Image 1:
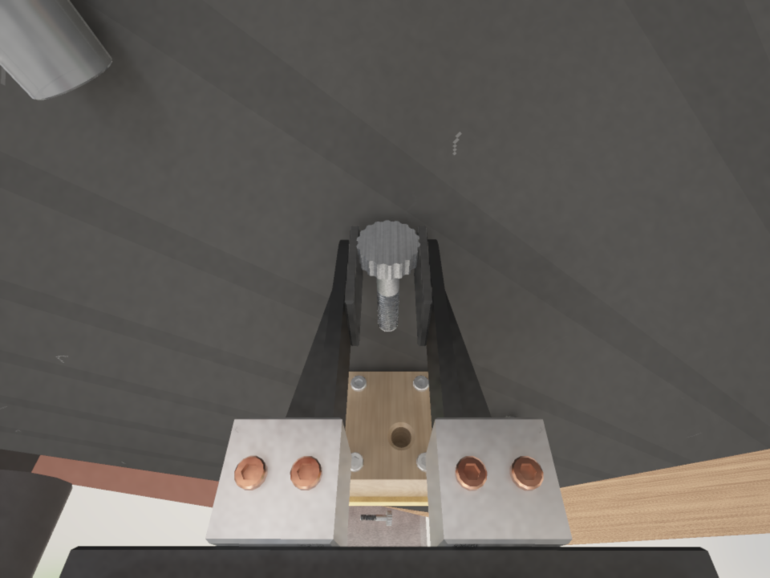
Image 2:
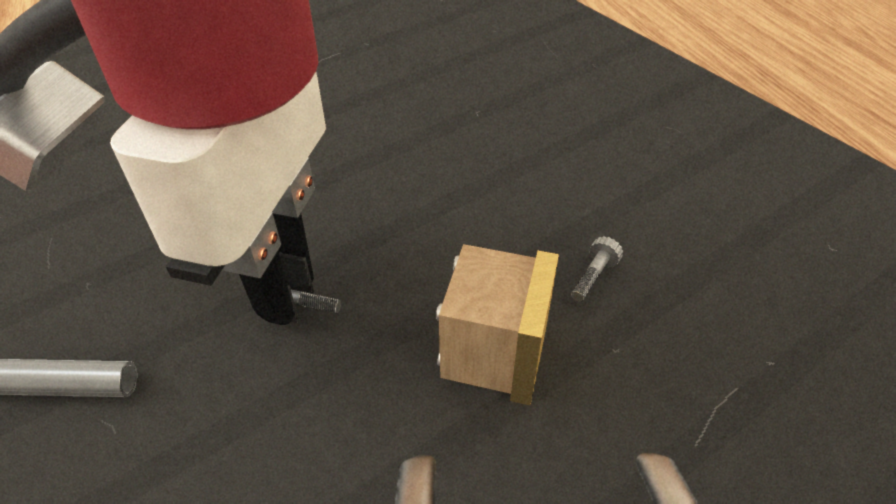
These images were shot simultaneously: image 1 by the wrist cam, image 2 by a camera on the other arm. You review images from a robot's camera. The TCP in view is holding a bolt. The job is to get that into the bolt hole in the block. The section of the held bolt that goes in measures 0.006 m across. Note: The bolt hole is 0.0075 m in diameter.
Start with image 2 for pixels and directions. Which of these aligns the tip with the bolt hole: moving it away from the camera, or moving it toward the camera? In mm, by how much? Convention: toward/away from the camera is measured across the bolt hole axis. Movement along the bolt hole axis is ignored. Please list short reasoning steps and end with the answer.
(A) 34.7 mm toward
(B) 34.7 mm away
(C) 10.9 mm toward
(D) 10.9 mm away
Image 2: tip at [338, 306], bolt hole at [454, 294]
Image 1: tip at [388, 323], bolt hole at [401, 436]
Let g be the gap along the axis, d the offset away from image 2's camera, and s the offset downward in image 2
s ≈ 14.0 mm
In image 2 it looks 46.4 mm out along the axis: 0.99 g - 0.16 d = 46.4
In image 1 it looks 30.4 mm out along the axis: 0.3 g + 0.81 d + 0.5 s = 30.4
Solving: g = 48.6 mm, d = 10.9 mm
=> C
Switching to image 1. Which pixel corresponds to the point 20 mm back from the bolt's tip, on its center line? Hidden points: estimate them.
[388, 279]
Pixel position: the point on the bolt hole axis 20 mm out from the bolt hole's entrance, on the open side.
[402, 416]
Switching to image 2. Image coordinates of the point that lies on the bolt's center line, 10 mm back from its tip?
[316, 301]
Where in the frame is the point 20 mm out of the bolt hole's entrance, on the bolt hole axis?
[405, 285]
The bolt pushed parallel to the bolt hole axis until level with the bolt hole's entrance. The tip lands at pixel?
[451, 330]
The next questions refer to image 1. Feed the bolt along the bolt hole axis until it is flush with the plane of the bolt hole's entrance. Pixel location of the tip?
[388, 391]
